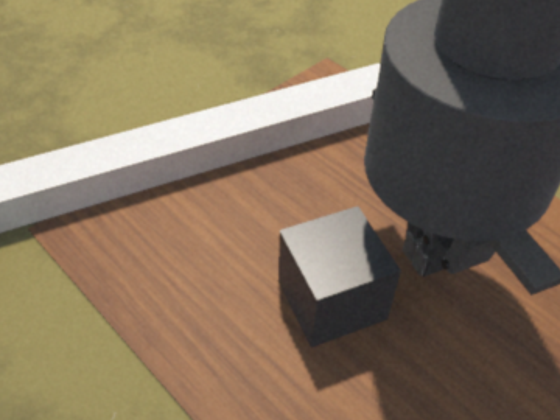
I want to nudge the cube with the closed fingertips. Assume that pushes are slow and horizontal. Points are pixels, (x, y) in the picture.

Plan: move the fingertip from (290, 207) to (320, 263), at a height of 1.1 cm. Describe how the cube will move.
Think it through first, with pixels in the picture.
In the picture, it goes mostly down.
The center of mass is at (335, 276). Projected to the push's height, it's at (333, 287).
The push's line passes through the center of mass.
Pushing down, through the center of mass, slides it with almost no turn.
Answer: It slides along with almost no turn.
